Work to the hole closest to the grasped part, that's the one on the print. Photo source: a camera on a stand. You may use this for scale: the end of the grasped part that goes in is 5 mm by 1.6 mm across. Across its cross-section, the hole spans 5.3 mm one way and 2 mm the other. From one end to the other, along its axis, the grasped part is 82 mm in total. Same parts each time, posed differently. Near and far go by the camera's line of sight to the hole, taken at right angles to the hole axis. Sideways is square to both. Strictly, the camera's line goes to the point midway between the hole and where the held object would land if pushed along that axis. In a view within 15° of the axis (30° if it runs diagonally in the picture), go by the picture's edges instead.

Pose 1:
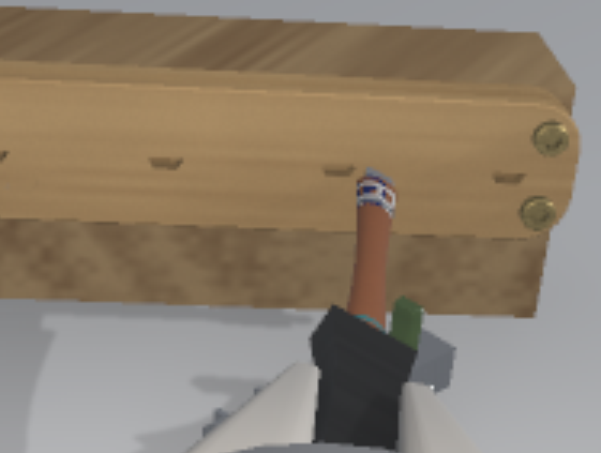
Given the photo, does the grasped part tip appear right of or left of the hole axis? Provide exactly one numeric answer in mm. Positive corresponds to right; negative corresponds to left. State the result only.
+5
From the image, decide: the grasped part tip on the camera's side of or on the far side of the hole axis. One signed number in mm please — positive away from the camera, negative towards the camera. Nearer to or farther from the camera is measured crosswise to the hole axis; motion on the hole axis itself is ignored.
+3

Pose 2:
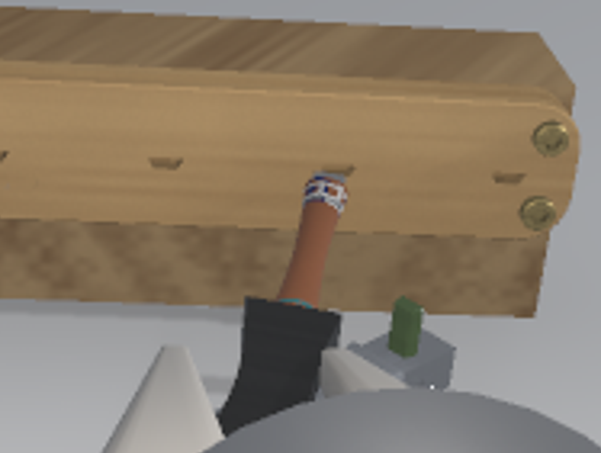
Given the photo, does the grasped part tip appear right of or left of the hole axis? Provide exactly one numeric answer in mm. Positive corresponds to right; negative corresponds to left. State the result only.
-2
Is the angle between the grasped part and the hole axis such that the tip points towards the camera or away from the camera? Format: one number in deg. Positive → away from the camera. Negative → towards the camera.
+9

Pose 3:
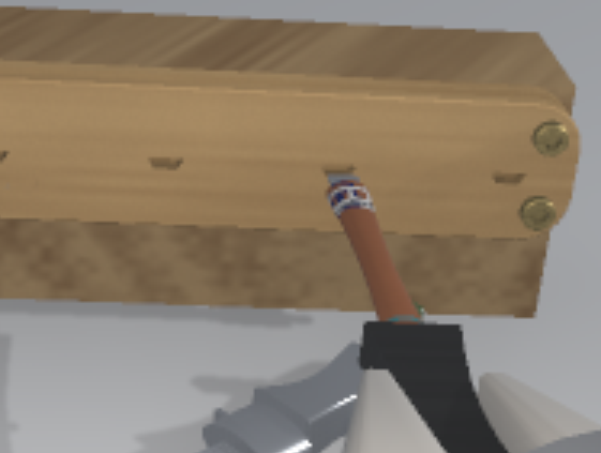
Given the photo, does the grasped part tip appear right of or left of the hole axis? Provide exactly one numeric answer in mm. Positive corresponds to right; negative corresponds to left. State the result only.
0
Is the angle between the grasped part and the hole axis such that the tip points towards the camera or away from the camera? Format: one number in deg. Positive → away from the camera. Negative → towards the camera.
0
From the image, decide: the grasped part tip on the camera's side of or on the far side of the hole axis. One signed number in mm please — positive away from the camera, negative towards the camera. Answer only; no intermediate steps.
0

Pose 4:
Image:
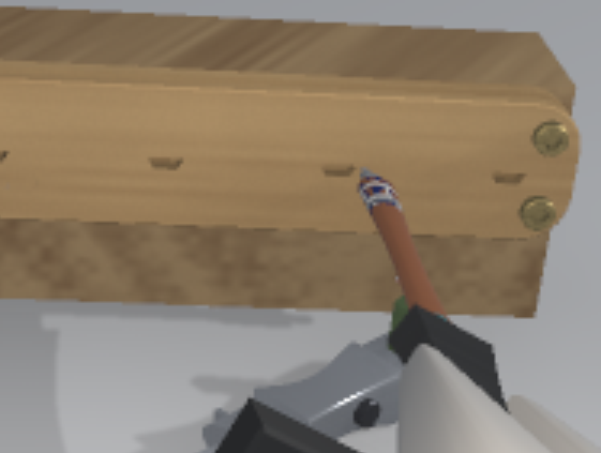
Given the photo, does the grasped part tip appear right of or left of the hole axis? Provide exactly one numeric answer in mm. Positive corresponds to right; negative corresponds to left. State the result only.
+4
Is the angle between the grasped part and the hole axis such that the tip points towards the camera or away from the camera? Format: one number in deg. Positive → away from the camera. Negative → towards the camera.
0
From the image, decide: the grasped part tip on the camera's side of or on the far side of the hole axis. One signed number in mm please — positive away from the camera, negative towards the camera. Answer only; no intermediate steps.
+3
